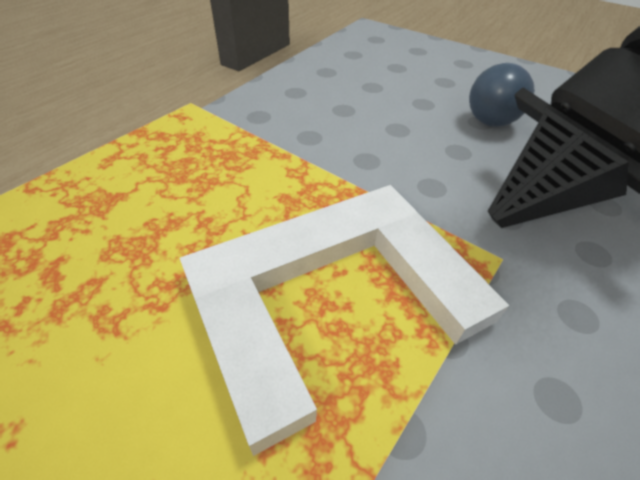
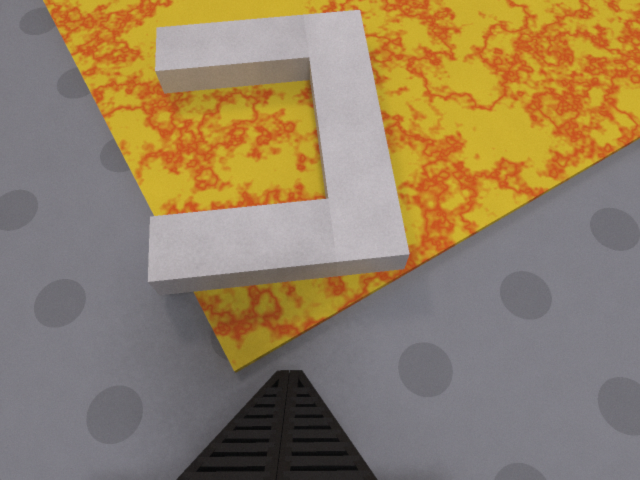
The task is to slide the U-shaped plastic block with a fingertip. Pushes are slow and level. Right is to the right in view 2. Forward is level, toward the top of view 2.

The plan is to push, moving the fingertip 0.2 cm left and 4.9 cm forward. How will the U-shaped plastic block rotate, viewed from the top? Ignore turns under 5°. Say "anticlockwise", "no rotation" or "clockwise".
no rotation

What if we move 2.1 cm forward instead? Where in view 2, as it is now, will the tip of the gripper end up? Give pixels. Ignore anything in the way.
(291, 316)

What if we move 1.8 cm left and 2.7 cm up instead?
(208, 364)

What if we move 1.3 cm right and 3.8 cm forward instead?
(331, 264)
